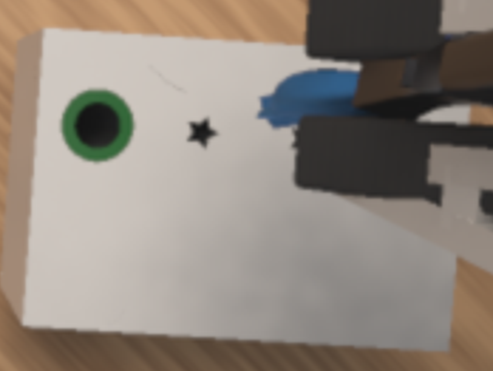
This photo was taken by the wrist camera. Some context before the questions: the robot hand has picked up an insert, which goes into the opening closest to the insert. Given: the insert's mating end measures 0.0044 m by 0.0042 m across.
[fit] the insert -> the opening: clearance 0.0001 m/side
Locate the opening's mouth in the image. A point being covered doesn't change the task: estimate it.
(201, 132)
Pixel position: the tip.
(270, 110)
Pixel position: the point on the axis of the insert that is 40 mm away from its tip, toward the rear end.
(438, 80)
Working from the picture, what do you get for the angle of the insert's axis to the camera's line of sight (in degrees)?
21°
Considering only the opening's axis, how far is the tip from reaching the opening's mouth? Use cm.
2.4 cm
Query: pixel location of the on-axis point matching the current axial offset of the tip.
(259, 138)
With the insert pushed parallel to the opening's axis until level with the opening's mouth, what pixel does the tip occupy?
(211, 108)
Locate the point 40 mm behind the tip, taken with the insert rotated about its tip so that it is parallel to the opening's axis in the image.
(437, 116)
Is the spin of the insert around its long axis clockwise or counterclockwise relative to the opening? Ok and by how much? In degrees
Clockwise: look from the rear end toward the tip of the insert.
Clockwise, 9°
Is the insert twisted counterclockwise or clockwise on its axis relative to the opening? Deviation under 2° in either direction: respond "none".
Clockwise
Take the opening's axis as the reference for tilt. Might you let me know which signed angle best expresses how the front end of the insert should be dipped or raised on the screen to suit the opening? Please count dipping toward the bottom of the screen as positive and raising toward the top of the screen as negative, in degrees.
-5°
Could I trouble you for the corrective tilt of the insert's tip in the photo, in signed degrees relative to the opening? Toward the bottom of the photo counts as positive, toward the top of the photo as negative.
-5°
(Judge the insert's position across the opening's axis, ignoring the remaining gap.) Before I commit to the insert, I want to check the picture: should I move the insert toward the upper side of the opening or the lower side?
Move it toward the lower side in the picture.
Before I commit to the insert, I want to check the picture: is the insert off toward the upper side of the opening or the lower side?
It's off toward the upper side in the picture.
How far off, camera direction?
1 mm too far from the camera.
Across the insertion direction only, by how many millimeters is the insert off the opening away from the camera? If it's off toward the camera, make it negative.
+1 mm
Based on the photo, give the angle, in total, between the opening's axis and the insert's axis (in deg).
5°
